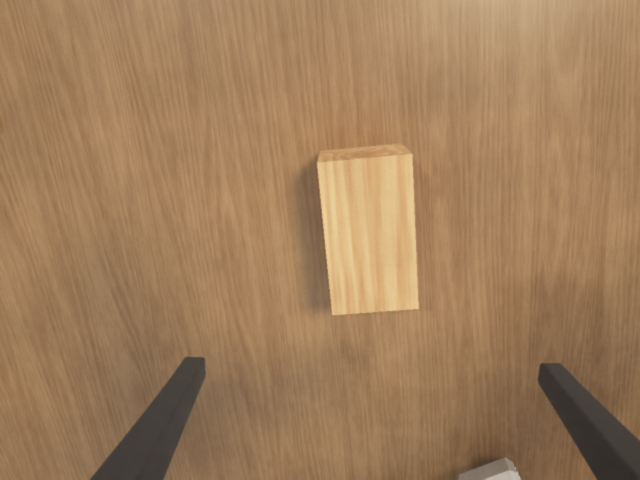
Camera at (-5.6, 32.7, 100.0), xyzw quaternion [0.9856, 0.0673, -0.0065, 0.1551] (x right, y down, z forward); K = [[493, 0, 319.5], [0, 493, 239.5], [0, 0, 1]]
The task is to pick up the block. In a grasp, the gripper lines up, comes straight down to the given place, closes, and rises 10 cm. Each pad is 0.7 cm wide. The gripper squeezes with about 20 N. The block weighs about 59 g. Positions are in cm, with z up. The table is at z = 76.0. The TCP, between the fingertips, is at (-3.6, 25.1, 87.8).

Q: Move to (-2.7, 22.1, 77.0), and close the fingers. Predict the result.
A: The fingers miss it, and close on air.

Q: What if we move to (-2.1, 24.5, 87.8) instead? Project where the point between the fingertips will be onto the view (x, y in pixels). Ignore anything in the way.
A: (417, 396)

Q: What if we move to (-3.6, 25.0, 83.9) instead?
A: (362, 313)

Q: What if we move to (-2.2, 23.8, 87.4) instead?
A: (408, 408)

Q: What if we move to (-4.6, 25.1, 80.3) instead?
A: (336, 268)

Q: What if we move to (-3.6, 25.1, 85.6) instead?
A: (365, 331)

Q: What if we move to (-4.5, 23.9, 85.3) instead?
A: (333, 357)
